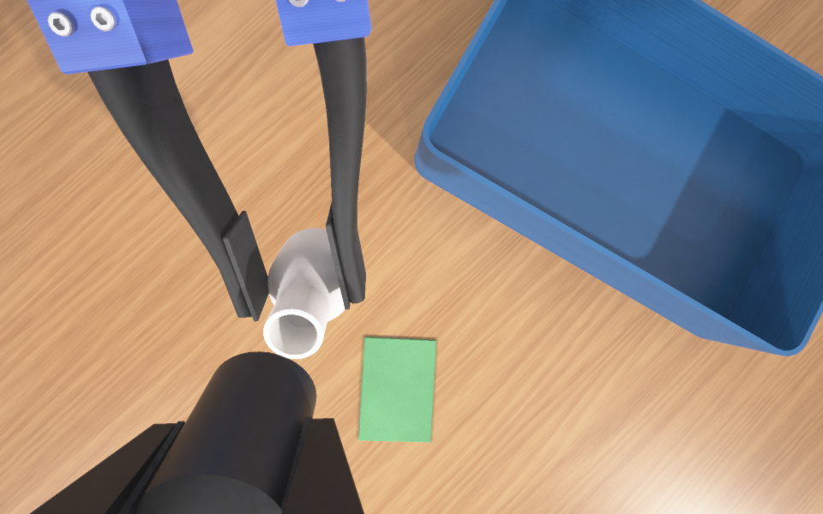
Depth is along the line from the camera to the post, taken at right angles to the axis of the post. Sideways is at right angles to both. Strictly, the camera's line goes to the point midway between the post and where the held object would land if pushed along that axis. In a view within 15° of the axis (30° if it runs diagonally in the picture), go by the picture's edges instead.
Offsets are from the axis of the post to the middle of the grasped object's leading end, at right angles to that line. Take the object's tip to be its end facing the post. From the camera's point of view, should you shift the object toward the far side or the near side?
The far side
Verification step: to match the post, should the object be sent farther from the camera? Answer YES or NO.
YES
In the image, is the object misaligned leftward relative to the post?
Yes
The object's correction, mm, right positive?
1.6 mm
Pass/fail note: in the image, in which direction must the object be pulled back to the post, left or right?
Right
